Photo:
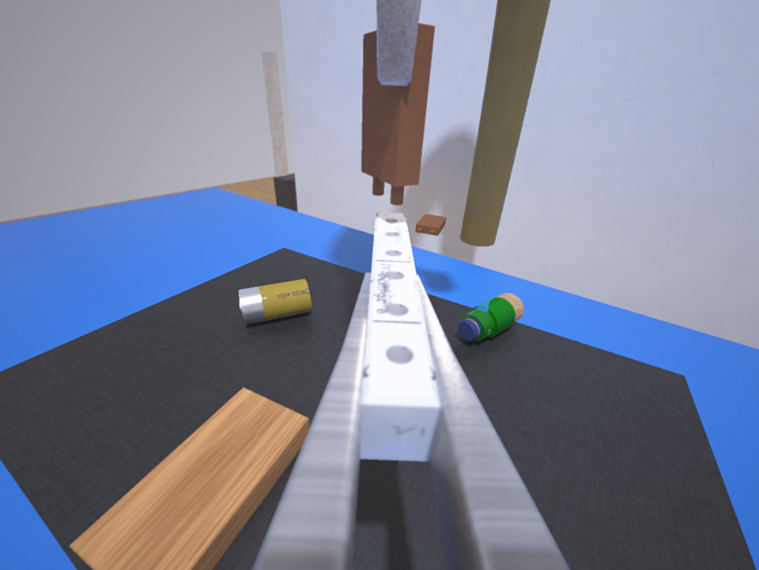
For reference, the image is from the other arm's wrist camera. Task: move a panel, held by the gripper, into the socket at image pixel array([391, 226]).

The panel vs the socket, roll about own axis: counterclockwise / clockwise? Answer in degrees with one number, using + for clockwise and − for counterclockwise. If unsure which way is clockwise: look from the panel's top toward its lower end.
-29
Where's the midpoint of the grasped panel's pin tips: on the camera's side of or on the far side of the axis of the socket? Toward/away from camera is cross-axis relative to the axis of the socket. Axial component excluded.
Far side
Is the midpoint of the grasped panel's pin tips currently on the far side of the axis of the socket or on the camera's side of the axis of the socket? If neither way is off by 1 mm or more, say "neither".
Far side
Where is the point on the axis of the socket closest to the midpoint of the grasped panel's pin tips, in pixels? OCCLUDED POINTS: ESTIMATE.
(393, 207)
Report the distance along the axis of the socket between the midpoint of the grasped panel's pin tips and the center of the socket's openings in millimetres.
11 mm
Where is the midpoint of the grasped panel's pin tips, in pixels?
(386, 199)
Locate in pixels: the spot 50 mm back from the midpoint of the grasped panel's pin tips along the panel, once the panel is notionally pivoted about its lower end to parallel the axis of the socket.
(392, 97)
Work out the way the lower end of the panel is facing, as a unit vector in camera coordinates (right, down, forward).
[-0.04, 0.87, 0.50]
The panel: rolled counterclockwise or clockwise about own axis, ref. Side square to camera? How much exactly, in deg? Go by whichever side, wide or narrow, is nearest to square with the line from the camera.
Counterclockwise, 30 degrees
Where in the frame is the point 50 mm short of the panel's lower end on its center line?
(392, 97)
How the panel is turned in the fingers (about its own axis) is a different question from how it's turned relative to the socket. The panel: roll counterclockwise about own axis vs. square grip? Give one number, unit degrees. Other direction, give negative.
29
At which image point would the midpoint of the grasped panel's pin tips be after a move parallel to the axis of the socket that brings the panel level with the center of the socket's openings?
(385, 217)
